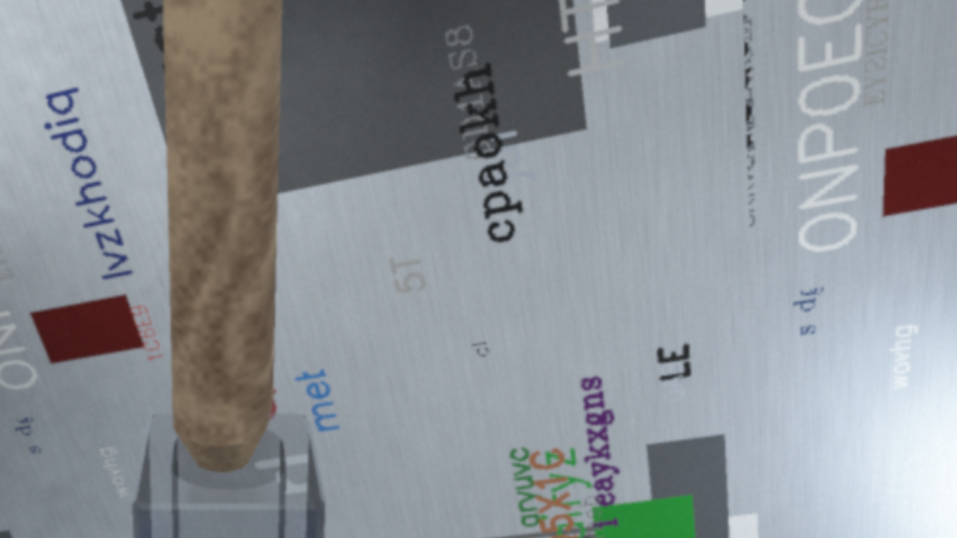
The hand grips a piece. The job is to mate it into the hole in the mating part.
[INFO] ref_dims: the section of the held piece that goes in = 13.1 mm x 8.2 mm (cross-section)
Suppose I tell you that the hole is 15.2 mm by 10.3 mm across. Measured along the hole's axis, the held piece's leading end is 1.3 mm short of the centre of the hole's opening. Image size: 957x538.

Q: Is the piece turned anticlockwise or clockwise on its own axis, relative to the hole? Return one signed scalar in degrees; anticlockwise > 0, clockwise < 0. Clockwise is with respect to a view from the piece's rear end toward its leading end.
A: -7
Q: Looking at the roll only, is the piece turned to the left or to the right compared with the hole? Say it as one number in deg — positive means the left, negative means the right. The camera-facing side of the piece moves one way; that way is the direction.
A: 7
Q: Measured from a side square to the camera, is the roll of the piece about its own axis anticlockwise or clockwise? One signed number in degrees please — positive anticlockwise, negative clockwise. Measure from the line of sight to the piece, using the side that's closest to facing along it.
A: -8
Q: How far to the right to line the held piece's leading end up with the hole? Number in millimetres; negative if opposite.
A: 0.4
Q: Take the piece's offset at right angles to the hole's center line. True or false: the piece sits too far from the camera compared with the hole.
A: False
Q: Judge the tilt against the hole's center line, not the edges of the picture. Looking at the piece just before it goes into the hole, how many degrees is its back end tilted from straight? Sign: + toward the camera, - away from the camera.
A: +6°
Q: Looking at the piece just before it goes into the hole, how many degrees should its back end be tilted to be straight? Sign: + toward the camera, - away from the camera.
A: -6°
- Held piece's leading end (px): (224, 450)
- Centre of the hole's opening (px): (228, 454)
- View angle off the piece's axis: 61°
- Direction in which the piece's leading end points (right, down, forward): [0.00, 0.90, 0.43]
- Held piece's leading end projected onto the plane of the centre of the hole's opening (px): (224, 463)
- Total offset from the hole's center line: 2.1 mm
